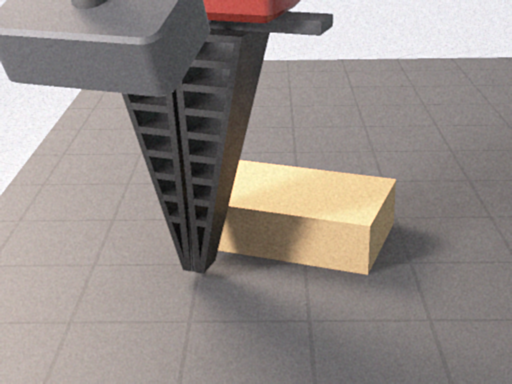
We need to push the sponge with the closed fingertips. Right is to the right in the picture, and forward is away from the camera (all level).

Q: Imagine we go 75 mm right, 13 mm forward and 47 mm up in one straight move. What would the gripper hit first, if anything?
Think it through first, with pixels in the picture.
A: Path of the gripper's tip: (199, 265) to (349, 166)
Height above the table: 6 mm to 53 mm
Nothing is in the way.
Answer: Nothing
